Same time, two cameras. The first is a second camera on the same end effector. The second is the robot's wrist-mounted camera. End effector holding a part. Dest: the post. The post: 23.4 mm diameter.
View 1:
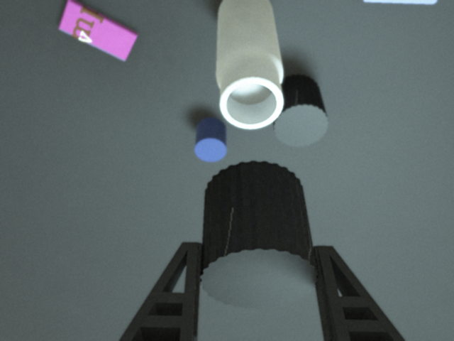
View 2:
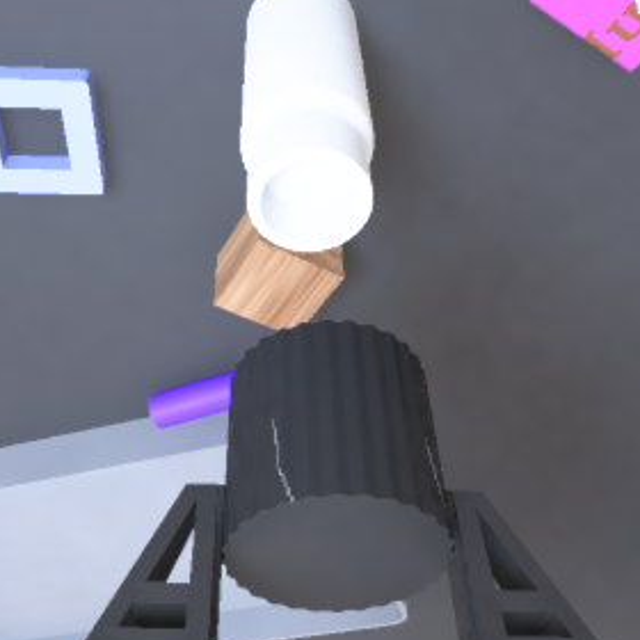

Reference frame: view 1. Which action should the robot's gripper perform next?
Move the part 1.1 mm right and 0.9 mm away from the camera. Then guide it straight on.
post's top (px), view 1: (251,104)
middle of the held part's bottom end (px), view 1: (253,195)
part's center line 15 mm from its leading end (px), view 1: (256,238)
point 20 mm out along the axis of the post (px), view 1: (253,140)
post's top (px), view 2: (310,203)
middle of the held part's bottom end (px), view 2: (327,389)
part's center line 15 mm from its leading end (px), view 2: (332,473)
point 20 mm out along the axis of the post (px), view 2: (313,274)
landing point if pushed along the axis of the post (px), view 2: (316,207)
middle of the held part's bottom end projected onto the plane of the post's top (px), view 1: (248,103)
